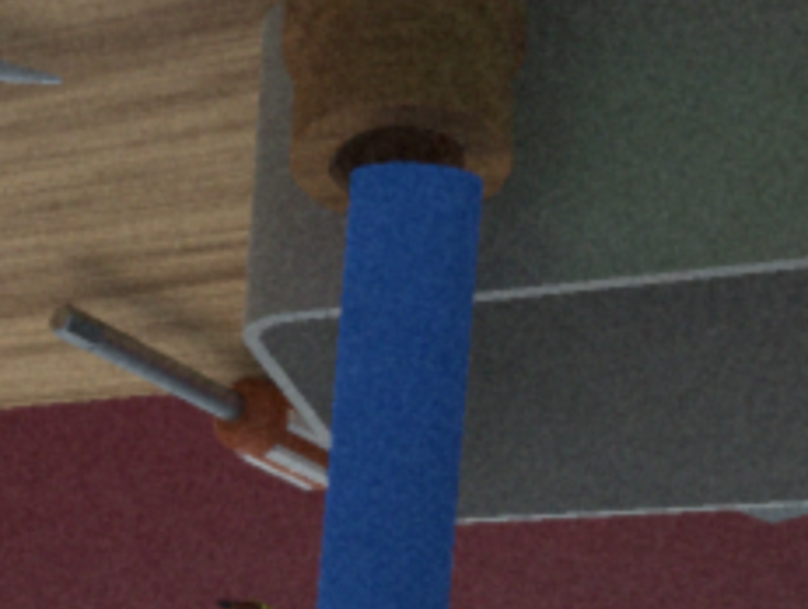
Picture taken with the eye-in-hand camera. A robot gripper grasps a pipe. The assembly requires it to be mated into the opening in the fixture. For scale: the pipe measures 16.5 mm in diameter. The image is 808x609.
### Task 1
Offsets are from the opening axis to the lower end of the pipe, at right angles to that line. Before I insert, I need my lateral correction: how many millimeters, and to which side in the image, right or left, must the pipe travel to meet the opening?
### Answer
2 mm, left

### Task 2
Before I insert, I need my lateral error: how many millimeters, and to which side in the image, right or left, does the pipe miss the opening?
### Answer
2 mm, right

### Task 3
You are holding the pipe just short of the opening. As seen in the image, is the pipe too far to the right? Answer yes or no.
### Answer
Yes

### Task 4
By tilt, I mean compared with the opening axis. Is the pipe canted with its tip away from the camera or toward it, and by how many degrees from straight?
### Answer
Tip toward the camera, 20°

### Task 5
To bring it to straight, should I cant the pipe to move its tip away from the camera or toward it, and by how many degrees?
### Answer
Tip away from the camera, 20°

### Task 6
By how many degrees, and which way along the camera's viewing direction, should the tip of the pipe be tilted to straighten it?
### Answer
20° away from the camera

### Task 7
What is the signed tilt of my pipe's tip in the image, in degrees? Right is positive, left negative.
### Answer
3°

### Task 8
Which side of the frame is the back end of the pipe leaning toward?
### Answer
Left

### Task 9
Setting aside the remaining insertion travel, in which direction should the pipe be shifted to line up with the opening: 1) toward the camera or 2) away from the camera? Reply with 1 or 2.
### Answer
2
